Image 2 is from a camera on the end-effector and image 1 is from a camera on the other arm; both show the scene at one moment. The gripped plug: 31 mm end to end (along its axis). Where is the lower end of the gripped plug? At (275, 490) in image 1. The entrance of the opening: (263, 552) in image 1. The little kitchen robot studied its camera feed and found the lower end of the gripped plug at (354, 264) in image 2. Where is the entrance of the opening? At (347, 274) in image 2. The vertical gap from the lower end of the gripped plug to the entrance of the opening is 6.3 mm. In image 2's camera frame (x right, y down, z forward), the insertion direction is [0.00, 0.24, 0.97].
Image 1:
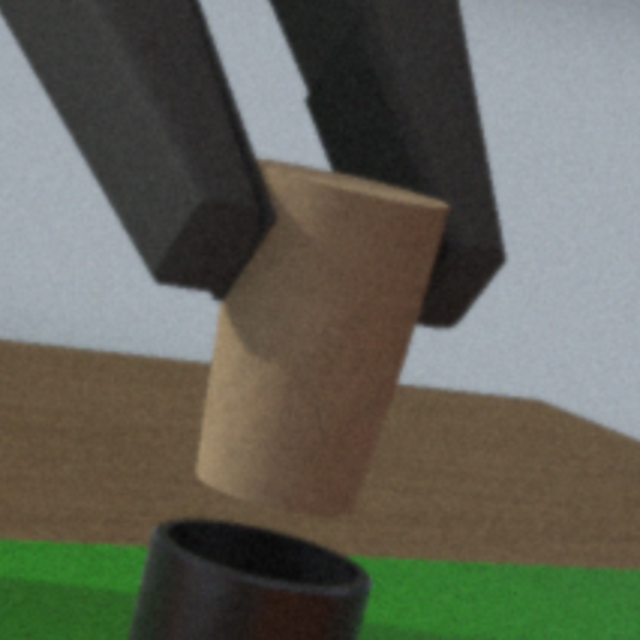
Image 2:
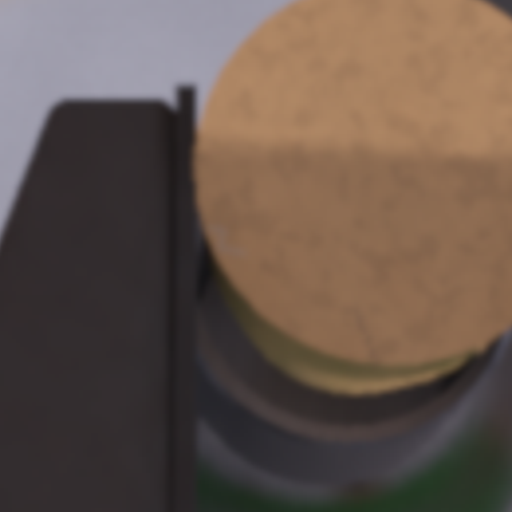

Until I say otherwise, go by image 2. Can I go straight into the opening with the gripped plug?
Yes. It's lined up and straight, so slide it straight in.
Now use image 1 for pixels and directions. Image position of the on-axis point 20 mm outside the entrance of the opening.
(309, 359)
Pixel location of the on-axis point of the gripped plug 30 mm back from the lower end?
(345, 196)
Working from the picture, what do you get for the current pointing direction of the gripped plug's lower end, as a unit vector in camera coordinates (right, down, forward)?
[-0.23, 0.96, 0.14]
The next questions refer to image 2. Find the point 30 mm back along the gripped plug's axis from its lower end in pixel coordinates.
(389, 172)
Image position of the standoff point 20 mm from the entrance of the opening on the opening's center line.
(367, 221)
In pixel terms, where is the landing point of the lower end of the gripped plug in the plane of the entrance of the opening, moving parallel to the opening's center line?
(348, 279)
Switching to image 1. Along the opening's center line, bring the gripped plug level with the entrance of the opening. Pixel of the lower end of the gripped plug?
(260, 551)
